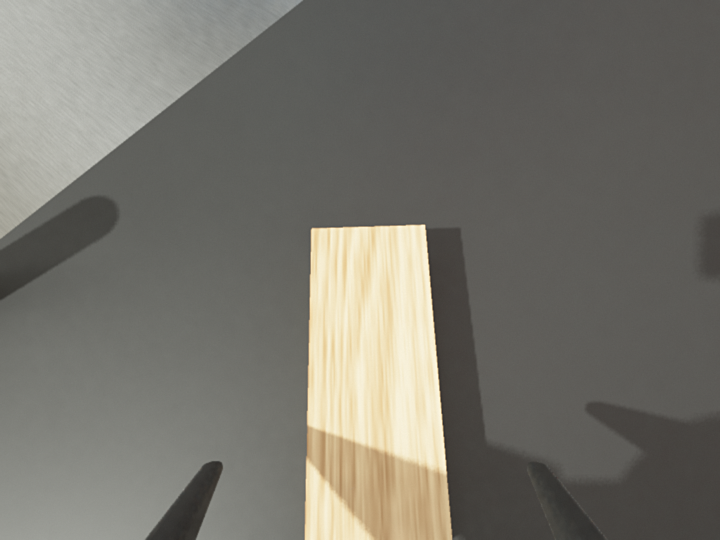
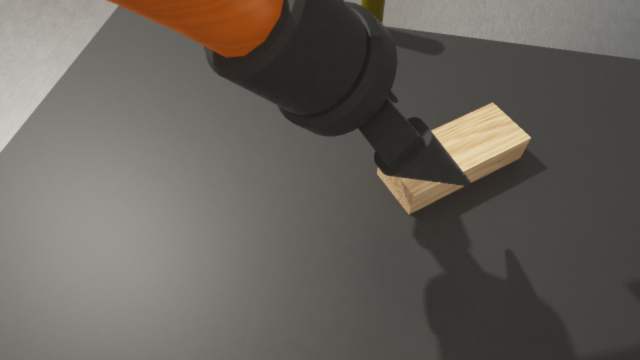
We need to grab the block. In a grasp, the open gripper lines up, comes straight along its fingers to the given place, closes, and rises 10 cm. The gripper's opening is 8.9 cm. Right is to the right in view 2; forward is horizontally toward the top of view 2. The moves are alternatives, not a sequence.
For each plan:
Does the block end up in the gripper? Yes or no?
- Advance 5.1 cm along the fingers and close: Yes
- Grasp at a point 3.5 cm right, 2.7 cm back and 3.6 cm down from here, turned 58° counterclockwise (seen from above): No
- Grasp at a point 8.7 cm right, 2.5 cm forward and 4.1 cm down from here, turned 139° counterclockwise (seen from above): No
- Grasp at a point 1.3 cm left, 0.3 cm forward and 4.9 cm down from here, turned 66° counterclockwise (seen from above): No
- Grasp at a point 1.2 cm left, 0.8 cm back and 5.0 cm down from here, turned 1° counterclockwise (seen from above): Yes
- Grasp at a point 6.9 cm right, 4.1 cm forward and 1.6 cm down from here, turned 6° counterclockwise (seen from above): No
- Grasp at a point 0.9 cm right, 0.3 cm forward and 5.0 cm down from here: Yes
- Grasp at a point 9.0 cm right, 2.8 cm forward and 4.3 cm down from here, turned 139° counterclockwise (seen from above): No
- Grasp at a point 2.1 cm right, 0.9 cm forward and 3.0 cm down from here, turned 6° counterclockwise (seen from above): Yes
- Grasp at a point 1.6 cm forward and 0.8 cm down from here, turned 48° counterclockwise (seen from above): No
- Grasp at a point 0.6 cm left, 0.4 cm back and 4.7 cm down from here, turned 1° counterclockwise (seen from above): Yes
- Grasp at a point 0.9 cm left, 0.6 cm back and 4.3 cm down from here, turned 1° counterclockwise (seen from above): Yes
